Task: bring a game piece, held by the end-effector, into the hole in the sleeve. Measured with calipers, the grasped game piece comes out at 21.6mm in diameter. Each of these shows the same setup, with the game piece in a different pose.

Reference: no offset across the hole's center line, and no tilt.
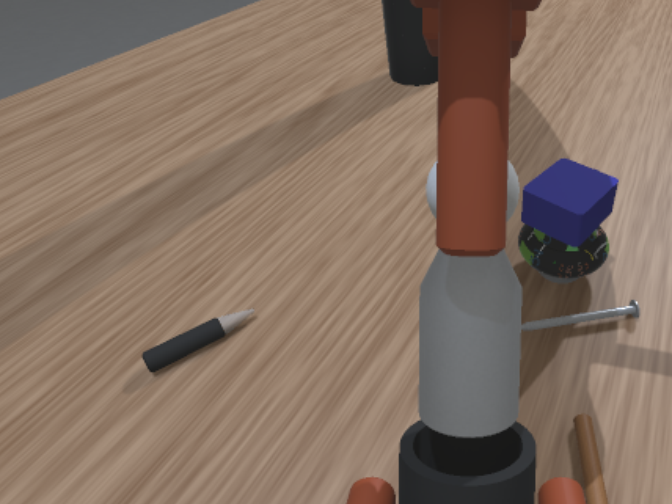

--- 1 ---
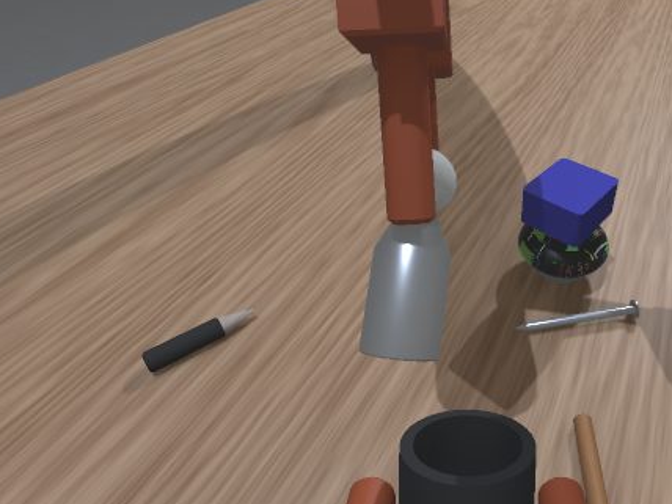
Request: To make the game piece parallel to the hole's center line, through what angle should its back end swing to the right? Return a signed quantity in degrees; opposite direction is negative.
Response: -7
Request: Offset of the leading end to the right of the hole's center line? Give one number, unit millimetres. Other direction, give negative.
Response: -16.8
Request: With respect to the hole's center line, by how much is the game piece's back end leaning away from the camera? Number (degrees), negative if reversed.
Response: 15
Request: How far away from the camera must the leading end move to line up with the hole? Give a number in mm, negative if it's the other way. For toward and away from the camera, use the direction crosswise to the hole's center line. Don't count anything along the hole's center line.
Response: -27.8
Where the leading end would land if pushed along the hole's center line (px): [399, 387]

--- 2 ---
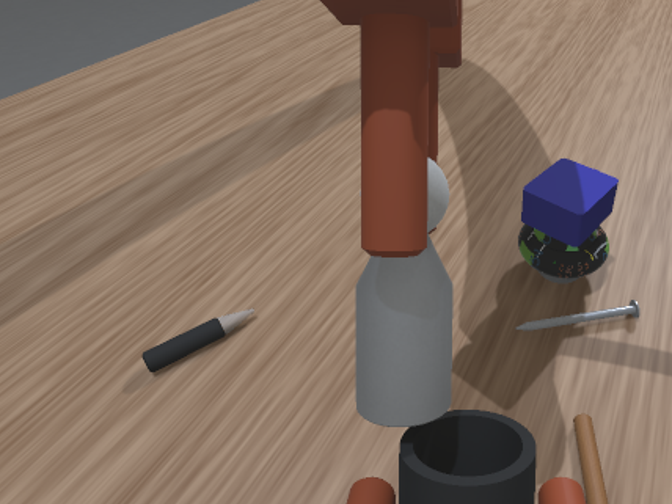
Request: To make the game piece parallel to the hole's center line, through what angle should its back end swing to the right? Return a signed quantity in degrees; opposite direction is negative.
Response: 0
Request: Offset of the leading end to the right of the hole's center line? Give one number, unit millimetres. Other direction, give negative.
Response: -14.4
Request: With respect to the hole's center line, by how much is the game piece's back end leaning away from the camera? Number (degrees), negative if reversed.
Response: 0
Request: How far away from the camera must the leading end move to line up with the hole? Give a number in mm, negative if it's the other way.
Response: -7.5
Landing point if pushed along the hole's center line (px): [404, 426]

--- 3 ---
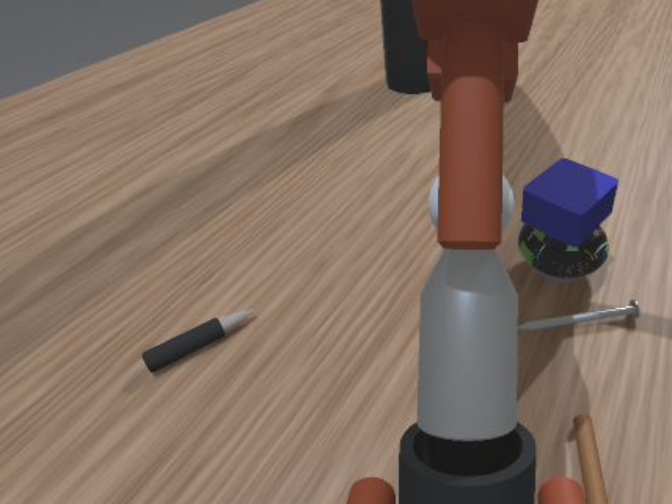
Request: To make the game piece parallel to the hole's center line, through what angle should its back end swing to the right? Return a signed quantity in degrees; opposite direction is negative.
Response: 0
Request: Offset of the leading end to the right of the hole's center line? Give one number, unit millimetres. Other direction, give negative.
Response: -0.4
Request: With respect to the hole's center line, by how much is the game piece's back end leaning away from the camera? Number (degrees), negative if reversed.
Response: 11
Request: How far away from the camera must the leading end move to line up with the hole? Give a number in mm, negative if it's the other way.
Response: 0.1
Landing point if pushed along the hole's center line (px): [466, 442]
